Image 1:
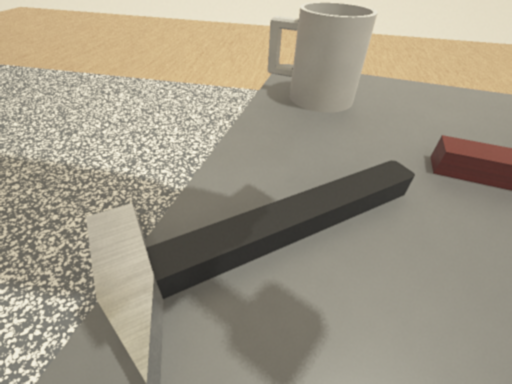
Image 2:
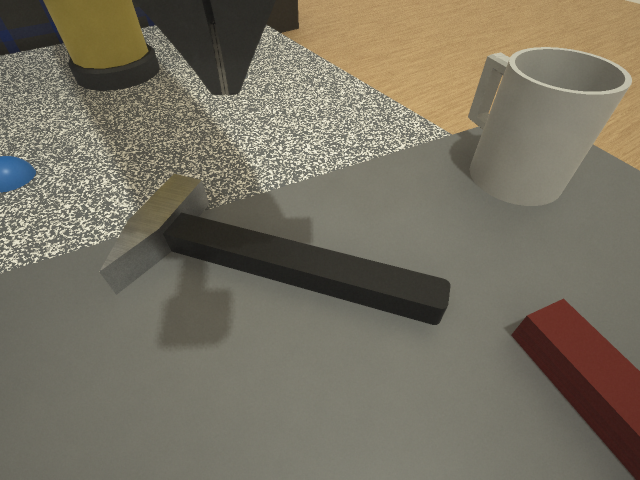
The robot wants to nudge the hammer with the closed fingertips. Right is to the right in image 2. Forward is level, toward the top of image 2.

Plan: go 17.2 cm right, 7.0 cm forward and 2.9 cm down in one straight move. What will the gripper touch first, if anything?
Nothing
